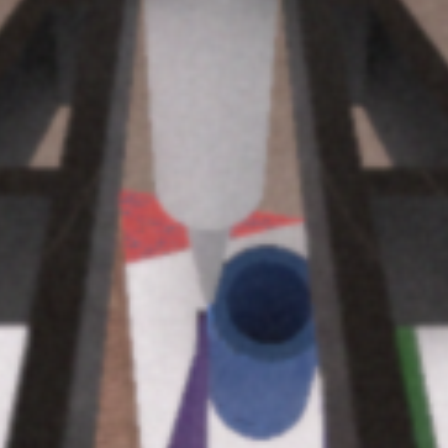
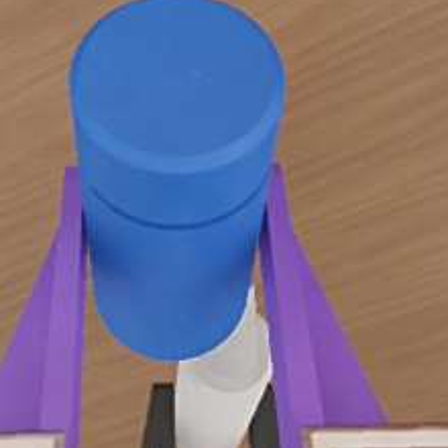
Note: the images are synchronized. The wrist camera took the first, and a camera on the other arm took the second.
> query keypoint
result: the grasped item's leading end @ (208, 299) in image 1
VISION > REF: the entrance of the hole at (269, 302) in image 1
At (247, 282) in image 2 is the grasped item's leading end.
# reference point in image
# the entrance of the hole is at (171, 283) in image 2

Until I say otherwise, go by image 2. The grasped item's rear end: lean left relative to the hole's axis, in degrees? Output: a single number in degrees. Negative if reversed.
1
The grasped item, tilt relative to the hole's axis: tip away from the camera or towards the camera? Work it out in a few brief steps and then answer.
Tip at (247, 282)
50 mm back along its center line: (223, 367)
If it were straight, that would be at (226, 398)
The difference has a component of 30.3 px away from the camera
At about 5.84 px/mm, that's 30.3 / 5.84 = 5.2 mm
Its rear end leans asin(5.2 / 50) = 6° that way, so its tip points towards the camera
Final answer: towards
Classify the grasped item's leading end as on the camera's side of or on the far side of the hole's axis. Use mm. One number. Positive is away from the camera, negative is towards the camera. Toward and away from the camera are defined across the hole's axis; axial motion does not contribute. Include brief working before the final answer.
Image 2: tip at (247, 282), hole at (171, 283)
Image 1: tip at (208, 299), hole at (269, 302)
Let g be the gap along the axis, d the offset away from image 2's camera, and s the offset to the right in image 2
s ≈ 10.1 mm
In image 2 it looks -0.5 mm out along the axis: 0.39 g - 0.92 d + 0.09 s = -0.5
In image 1 it looks -0.9 mm out along the axis: 0.34 g + 0.9 d - 0.27 s = -0.9
Solving: g = 0.6 mm, d = 1.8 mm
Final answer: 1.8
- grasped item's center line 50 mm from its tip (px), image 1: (209, 132)
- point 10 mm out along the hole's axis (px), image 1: (271, 280)
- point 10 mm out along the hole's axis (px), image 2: (170, 312)
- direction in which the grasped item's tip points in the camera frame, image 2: [0.01, -0.56, -0.83]
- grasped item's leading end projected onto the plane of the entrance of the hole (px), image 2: (247, 280)
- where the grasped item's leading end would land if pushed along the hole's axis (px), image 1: (208, 300)
